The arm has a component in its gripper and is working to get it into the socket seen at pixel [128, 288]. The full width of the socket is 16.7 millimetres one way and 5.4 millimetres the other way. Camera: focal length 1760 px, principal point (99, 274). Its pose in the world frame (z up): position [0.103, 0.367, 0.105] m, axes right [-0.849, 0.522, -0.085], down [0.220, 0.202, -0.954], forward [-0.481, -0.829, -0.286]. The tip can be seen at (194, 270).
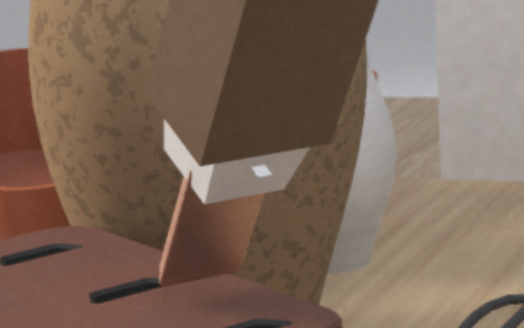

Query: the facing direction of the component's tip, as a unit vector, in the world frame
[-0.01, -0.50, -0.87]
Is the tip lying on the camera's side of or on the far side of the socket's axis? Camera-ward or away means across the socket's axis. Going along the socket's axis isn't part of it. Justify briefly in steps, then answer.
Tip at (194, 270), socket at (128, 288)
Gap along the axis ≈ 4.2 mm
Pushed straight in, it lands at (195, 293)
Its miss has a component of 9.4 px towards the camera
Scale that way ≈ 1.67 px/mm
Offset = 9.4 / 1.67 = 5.6 mm
Answer: camera's side
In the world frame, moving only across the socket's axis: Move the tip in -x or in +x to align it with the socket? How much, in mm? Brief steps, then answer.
Move right ≈ -11.8 mm, along [-0.85, 0.53, 0.00]
Move away from the camera ≈ 5.6 mm, along [-0.53, -0.85, 0.00]
x: -11.8 × -0.85 + 5.6 × -0.53 = 7.1 mm
Answer: 7.1 mm +x
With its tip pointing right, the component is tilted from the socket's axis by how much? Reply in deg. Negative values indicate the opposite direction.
-15
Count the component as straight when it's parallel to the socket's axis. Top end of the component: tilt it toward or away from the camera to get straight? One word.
away
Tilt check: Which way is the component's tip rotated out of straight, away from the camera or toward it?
The tip is rotated 26° away from the camera.
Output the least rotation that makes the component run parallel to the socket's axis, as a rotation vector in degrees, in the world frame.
[30, -1, 0]
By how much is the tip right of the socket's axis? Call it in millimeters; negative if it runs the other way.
+11.8
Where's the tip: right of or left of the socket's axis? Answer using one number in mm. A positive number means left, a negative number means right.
-11.8
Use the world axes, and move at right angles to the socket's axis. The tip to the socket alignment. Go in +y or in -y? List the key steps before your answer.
Move right ≈ -11.8 mm, along [-0.85, 0.53, 0.00]
Move away from the camera ≈ 5.6 mm, along [-0.53, -0.85, 0.00]
y: -11.8 × 0.53 + 5.6 × -0.85 = -11.0 mm
Answer: -y
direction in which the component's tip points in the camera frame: [-0.18, 0.73, 0.66]
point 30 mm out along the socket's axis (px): (115, 125)
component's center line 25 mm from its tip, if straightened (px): (184, 131)
